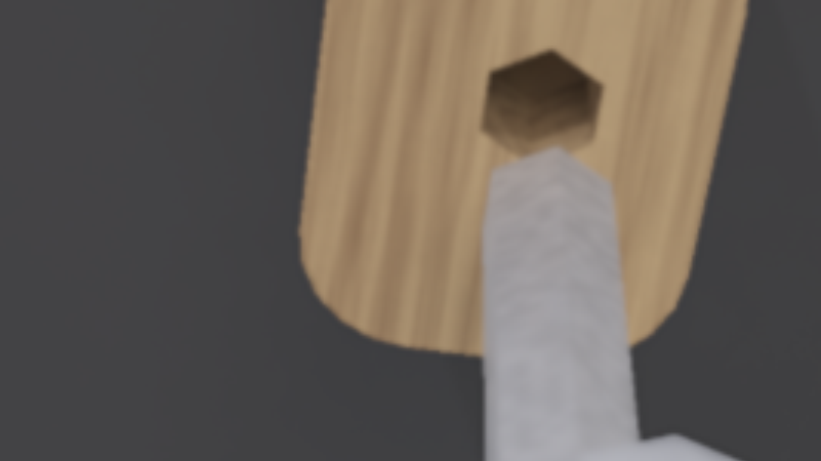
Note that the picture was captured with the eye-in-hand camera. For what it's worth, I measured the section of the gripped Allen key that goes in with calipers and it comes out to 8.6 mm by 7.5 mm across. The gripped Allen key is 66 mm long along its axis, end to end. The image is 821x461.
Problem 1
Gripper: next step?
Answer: It's lined up and straight, so slide it straight in.
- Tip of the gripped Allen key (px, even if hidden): [546, 202]
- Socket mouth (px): [541, 108]
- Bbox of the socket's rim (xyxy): [480, 50, 603, 164]
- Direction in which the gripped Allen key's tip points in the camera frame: [0.04, -0.54, 0.84]
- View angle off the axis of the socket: 27 degrees
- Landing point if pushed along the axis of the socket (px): [541, 108]
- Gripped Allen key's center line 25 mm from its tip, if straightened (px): [558, 423]
